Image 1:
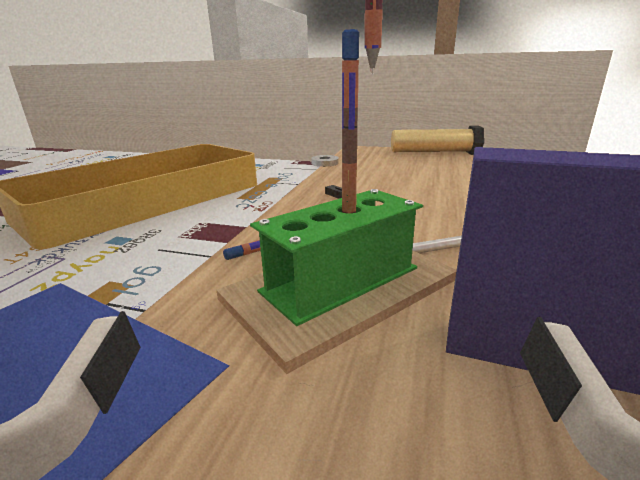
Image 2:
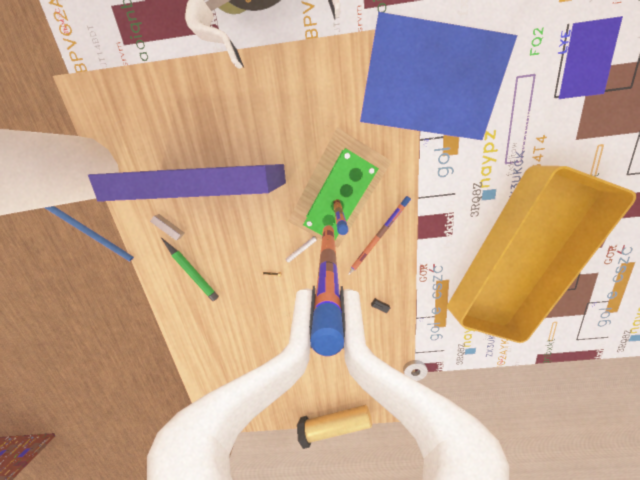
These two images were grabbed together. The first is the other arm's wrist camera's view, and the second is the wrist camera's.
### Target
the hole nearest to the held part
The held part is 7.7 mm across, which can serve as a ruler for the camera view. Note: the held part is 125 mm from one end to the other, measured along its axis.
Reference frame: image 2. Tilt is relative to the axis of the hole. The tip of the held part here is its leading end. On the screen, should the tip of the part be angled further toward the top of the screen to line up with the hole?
Yes
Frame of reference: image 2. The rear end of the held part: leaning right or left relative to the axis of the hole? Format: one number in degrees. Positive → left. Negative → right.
+0.5
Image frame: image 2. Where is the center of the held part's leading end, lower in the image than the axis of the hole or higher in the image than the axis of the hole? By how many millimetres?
Higher, 12.1 mm
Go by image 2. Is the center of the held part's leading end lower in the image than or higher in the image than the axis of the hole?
Higher
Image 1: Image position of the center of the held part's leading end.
(372, 74)
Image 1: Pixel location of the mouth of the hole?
(372, 201)
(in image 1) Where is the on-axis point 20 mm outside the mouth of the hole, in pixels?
(373, 167)
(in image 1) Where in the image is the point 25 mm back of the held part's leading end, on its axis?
(373, 12)
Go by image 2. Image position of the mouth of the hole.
(328, 220)
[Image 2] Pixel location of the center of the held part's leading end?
(328, 227)
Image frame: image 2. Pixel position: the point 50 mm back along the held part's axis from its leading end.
(328, 246)
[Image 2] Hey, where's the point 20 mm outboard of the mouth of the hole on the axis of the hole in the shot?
(329, 225)
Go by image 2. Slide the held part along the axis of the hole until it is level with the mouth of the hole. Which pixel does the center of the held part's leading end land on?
(328, 209)
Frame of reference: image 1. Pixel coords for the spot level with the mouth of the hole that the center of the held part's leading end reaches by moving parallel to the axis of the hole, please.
(367, 208)
